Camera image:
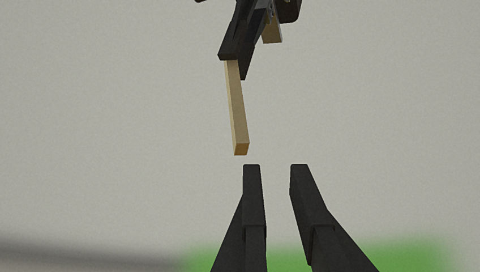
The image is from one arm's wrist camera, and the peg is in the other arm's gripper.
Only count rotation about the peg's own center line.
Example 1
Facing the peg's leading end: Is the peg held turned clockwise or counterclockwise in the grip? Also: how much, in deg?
clockwise, 23 degrees

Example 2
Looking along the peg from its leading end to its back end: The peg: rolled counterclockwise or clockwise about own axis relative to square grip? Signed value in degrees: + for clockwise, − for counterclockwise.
+23
